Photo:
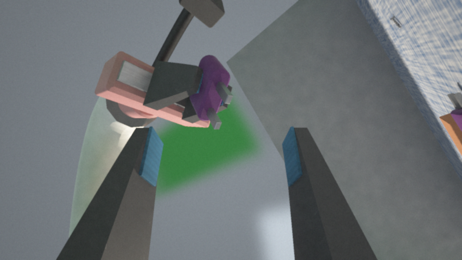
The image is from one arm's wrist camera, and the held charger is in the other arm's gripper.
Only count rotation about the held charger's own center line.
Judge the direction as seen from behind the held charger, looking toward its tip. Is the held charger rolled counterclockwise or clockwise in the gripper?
Clockwise
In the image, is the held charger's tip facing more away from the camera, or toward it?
Toward
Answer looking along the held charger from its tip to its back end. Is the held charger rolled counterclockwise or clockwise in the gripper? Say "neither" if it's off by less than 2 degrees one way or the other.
Counterclockwise
